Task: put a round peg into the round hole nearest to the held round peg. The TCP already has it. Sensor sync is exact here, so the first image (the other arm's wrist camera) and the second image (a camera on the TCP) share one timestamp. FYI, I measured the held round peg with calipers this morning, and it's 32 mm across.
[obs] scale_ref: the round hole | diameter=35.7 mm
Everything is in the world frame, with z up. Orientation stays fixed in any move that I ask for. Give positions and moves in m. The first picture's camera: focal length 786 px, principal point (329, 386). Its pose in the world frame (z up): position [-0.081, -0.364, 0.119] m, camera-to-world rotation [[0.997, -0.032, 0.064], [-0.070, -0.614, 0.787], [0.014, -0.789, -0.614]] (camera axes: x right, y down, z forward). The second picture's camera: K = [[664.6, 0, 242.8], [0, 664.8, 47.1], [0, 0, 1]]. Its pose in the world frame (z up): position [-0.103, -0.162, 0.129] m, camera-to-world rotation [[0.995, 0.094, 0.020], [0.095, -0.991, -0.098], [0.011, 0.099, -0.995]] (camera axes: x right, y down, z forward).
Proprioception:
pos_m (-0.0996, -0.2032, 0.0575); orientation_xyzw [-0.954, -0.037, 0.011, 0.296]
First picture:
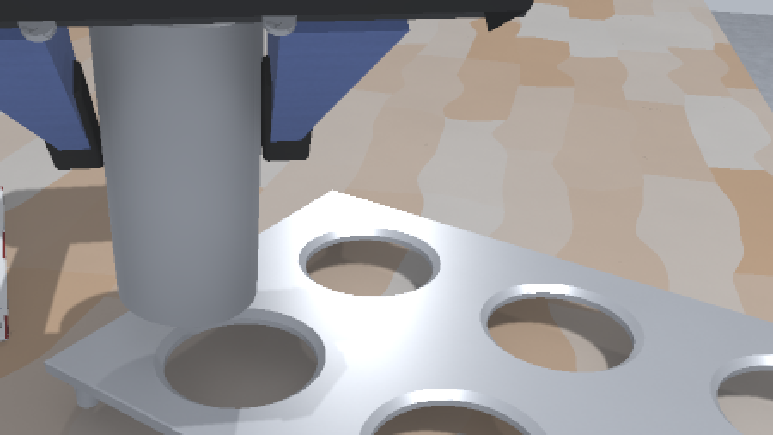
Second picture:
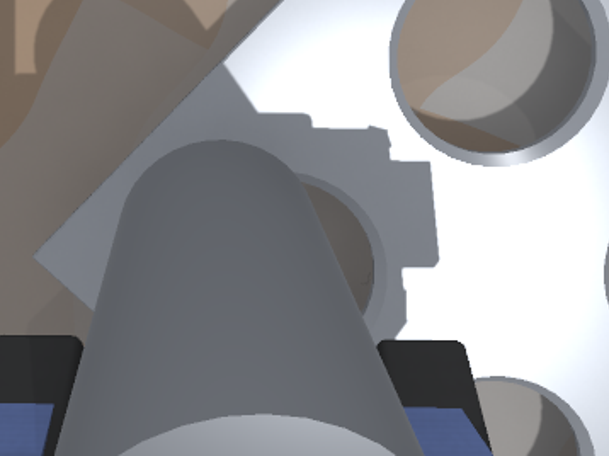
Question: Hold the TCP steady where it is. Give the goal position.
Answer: (-0.0996, -0.2032, 0.0575)

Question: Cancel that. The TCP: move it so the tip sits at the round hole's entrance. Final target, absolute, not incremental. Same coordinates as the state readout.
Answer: (-0.0879, -0.2148, 0.0459)
